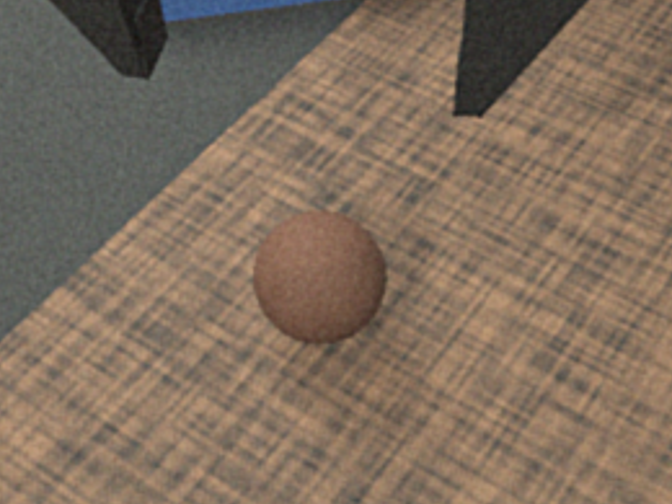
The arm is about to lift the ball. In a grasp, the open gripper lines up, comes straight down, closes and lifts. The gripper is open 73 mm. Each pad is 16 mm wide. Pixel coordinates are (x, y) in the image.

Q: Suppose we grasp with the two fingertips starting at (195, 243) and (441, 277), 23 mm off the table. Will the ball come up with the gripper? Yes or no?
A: Yes
